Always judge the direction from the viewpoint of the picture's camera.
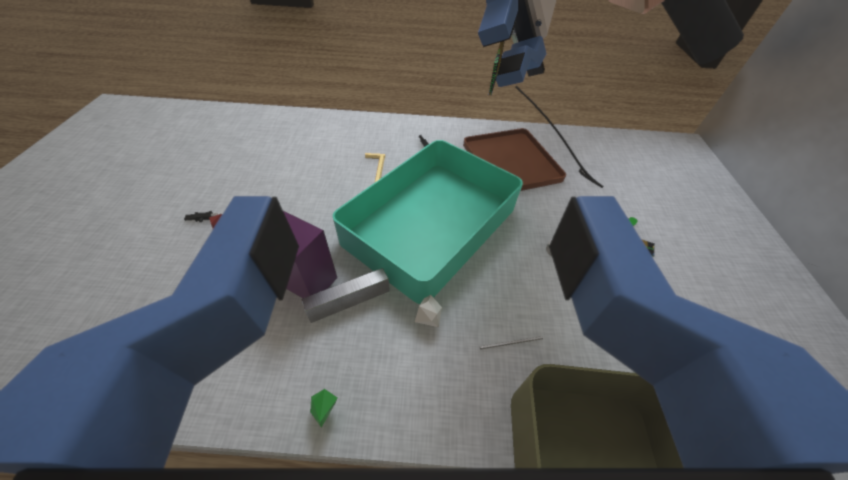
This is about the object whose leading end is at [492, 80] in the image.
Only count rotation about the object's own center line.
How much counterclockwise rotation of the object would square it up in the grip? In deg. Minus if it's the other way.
28
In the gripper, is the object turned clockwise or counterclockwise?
Clockwise
